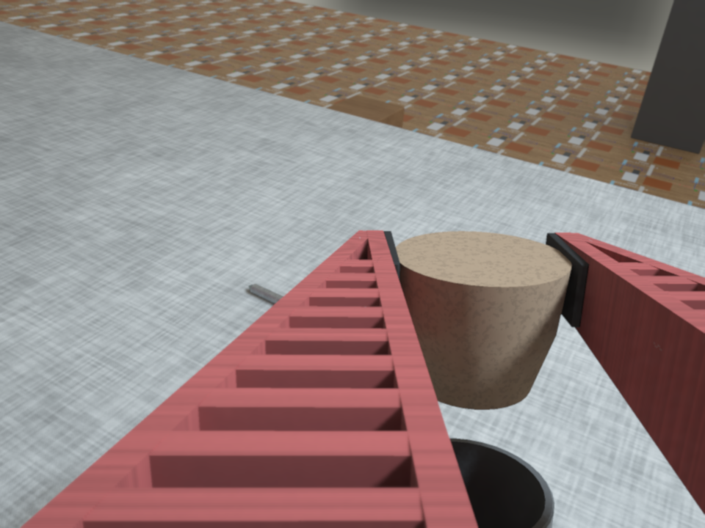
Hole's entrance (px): (461, 486)
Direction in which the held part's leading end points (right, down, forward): [-0.02, 0.95, 0.33]
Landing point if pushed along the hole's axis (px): (464, 451)

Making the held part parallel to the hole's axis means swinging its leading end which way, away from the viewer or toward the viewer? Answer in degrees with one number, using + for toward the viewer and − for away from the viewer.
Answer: 2

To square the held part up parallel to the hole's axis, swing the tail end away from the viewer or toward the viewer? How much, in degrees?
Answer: 2 degrees away
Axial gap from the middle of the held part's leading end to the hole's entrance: 17 mm
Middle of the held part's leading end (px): (470, 378)

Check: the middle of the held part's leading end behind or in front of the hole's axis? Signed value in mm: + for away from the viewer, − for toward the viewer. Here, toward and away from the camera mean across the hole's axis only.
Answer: 12

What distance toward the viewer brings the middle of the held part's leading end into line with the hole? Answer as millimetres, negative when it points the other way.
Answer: 12
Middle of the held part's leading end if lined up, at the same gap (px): (467, 407)
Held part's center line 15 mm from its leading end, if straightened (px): (475, 310)

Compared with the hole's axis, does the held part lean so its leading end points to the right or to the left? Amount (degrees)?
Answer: 1 degree left

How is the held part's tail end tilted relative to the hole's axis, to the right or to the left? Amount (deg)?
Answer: 1 degree right
